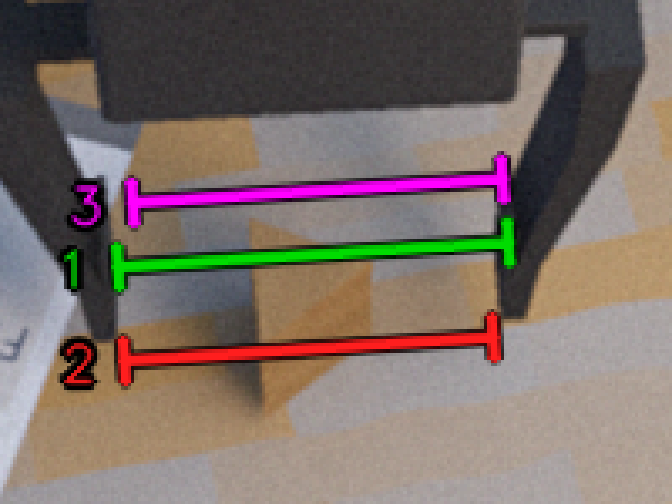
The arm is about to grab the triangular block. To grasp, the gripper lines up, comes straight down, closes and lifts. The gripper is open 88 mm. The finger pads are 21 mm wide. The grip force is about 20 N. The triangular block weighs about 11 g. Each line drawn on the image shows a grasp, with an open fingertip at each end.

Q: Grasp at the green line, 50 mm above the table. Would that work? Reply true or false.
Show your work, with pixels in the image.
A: Open fingertips: [118, 267] and [508, 242]
Way in: clear.
Between the pads: nothing. They close 10 mm short of it.
Answer: false
